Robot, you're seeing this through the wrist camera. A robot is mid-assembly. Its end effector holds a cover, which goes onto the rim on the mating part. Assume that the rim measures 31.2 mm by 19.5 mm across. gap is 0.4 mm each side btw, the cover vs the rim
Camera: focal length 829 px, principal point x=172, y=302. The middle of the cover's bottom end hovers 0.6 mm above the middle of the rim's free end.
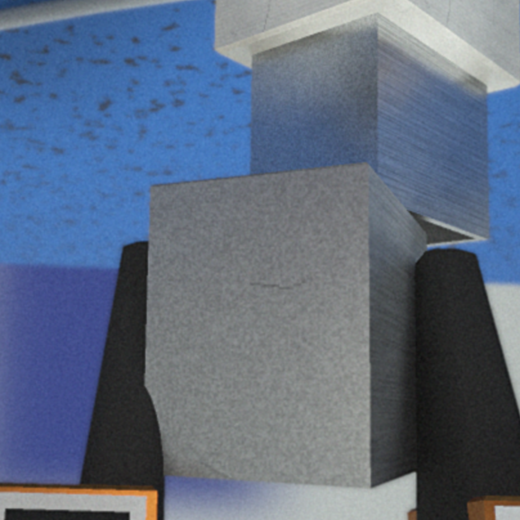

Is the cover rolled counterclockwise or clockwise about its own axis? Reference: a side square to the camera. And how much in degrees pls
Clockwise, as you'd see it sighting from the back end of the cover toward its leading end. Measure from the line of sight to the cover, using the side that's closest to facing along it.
counterclockwise, 17°
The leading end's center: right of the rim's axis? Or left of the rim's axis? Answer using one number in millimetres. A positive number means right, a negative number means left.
-9.1
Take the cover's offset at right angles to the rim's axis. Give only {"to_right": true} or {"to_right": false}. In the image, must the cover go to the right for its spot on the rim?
{"to_right": true}
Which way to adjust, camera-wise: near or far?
Far.
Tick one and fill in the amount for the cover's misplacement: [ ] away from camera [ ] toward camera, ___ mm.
Toward camera, 15.6 mm
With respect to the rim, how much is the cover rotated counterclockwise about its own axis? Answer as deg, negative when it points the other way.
-18
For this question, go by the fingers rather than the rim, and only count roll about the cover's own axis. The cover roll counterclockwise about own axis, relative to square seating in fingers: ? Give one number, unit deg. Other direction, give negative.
25
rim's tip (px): x=373, y=230
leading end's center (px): x=302, y=210
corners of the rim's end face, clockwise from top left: x=249, y=220, x=378, y=199, x=489, y=239, x=370, y=253
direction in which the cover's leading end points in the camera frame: [0.02, -0.99, 0.12]
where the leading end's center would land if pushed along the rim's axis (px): x=302, y=206
